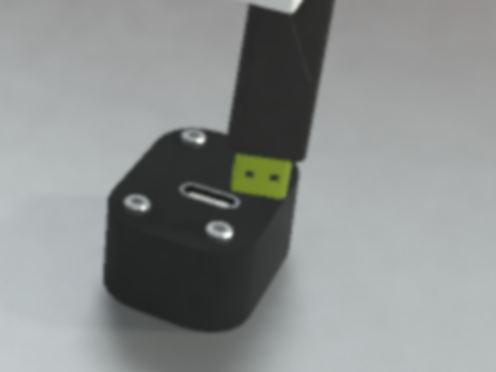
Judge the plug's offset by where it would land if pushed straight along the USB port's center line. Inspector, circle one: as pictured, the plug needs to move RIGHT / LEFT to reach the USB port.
Left

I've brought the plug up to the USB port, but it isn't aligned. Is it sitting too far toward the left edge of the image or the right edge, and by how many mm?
The right edge, 7 mm

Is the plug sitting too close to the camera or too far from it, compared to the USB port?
Too close

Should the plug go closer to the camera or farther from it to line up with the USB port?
Farther

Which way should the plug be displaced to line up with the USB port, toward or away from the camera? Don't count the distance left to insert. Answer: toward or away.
away

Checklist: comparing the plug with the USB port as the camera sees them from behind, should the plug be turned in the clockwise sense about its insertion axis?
Yes

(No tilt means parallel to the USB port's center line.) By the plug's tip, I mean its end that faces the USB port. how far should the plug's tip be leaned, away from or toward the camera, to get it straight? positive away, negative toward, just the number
+10°

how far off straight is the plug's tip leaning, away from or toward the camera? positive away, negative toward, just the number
-10°

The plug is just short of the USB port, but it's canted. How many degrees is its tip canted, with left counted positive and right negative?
+3°

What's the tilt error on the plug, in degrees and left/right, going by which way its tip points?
3° left

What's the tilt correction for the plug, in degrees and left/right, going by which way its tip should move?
3° right
